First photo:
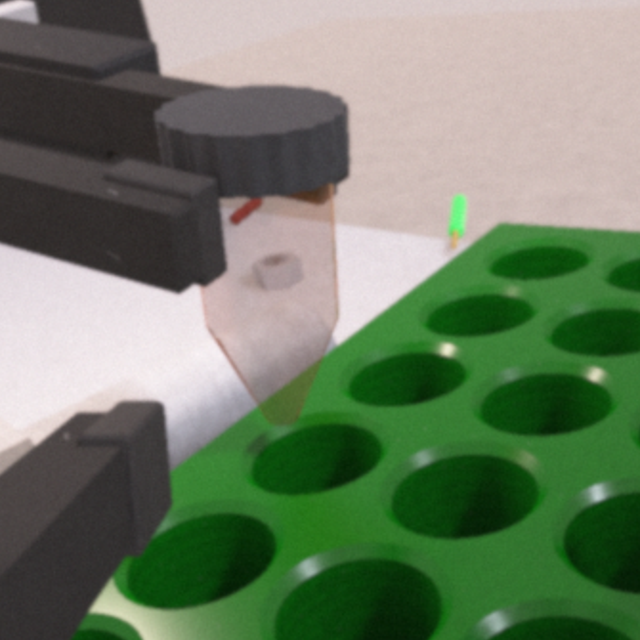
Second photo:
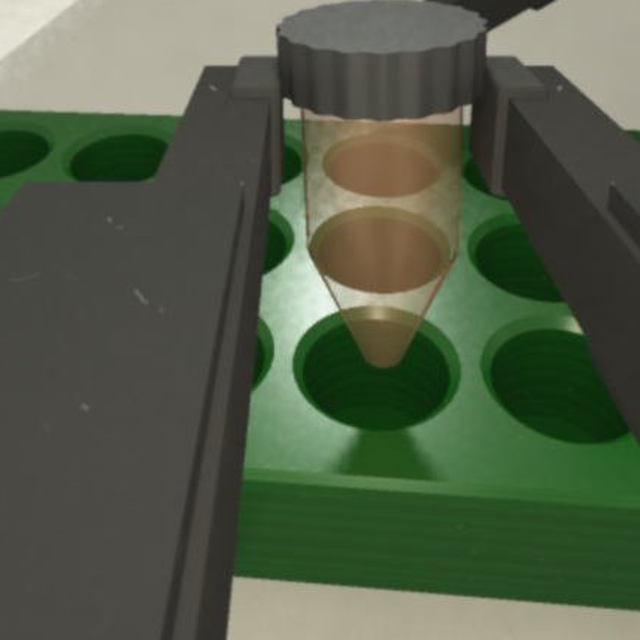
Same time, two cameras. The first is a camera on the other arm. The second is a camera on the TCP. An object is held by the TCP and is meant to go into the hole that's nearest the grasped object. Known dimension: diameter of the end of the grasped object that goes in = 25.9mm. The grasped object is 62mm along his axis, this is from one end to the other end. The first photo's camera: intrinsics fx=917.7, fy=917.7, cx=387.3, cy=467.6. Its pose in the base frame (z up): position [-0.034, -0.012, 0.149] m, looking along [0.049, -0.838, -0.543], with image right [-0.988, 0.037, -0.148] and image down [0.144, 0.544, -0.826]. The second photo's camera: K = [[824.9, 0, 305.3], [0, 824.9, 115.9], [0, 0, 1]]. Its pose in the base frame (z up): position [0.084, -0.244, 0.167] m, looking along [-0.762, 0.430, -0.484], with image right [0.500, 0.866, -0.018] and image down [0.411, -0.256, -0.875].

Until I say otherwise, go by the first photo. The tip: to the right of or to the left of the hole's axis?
Left
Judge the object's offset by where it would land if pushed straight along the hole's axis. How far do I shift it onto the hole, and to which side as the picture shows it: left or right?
5 mm to the right
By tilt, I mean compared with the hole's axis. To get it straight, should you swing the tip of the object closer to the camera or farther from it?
closer
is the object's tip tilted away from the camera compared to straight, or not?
yes
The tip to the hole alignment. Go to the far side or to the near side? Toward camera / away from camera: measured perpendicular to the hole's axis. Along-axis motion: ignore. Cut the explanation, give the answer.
Near side
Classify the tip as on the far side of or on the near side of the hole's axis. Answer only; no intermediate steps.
Far side
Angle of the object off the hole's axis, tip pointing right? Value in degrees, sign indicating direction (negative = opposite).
-7
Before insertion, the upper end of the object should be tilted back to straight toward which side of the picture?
Left
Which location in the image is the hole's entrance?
(314, 450)
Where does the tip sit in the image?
(282, 417)
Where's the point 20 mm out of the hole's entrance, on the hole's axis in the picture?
(295, 366)
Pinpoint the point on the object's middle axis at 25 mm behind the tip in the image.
(271, 308)
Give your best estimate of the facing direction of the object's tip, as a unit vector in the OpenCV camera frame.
[0.02, 0.81, 0.59]
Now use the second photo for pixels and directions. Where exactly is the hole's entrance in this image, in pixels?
(376, 362)
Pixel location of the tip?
(383, 356)
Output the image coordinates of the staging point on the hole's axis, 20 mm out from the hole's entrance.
(378, 281)
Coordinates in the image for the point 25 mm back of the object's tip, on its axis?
(382, 234)
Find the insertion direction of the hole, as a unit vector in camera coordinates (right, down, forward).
[0.02, 0.87, 0.48]
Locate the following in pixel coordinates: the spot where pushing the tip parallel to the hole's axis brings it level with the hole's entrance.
(381, 386)
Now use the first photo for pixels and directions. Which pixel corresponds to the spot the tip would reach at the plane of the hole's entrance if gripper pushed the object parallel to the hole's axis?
(290, 448)
